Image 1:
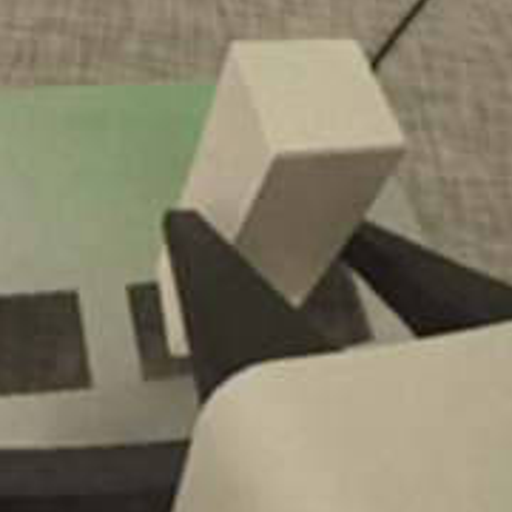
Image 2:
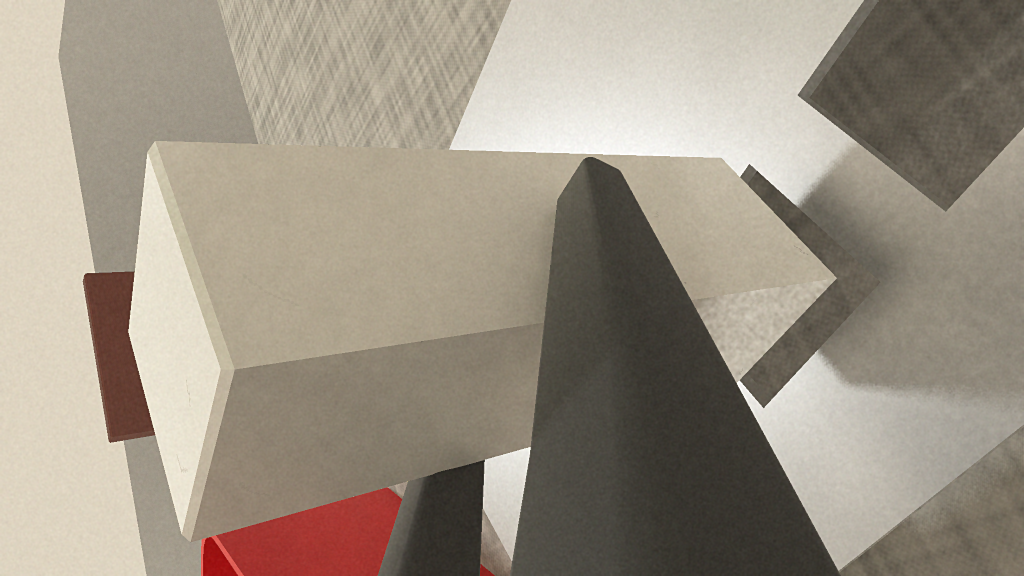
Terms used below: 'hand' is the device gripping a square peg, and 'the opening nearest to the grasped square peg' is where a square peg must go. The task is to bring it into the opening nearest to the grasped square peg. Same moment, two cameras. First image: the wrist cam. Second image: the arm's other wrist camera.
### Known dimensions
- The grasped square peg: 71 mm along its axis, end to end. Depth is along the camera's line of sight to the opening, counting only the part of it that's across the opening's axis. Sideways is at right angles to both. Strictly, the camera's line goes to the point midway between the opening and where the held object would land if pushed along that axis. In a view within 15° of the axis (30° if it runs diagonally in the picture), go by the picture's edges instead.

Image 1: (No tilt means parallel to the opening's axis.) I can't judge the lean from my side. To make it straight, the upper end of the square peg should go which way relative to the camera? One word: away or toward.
away
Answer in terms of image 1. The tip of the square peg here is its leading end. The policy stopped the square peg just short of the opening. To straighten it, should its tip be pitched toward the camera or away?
Its tip should be pitched toward the camera.
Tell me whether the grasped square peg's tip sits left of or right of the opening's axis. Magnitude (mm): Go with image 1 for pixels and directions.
right, 2.6 mm
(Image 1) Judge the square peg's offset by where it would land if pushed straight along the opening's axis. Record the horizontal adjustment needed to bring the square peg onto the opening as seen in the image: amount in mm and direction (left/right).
2.6 mm left
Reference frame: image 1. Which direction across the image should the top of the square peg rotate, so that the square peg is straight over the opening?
Right
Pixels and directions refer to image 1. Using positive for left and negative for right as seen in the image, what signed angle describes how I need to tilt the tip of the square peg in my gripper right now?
2°
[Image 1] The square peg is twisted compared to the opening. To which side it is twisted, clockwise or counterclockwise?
Clockwise
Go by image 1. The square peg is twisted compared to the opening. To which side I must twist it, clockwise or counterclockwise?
Counterclockwise
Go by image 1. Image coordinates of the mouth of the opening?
(185, 325)
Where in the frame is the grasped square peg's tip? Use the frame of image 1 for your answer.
(210, 306)
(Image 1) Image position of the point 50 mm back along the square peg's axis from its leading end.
(280, 176)
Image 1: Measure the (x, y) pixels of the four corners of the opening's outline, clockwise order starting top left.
(124, 284), (222, 273), (247, 367), (143, 382)
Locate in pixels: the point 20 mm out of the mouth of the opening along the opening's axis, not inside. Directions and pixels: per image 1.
(209, 287)
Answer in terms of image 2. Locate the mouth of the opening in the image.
(756, 286)
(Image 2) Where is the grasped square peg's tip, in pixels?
(727, 275)
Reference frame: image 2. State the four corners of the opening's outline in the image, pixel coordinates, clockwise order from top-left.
(749, 163), (880, 282), (763, 408), (661, 289)
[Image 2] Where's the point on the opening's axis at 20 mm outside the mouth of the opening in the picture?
(669, 294)
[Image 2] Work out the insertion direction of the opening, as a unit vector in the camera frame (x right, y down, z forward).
[0.78, -0.06, 0.62]
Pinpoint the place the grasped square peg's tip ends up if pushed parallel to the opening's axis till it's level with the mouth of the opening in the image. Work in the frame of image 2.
(770, 272)
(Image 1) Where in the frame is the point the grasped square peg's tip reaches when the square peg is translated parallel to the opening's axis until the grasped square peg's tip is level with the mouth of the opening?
(198, 325)
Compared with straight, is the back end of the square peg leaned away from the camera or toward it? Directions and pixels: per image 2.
Away from the camera
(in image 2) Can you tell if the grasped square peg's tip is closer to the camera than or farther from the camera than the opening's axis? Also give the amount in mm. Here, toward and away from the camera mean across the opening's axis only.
closer, 2.6 mm
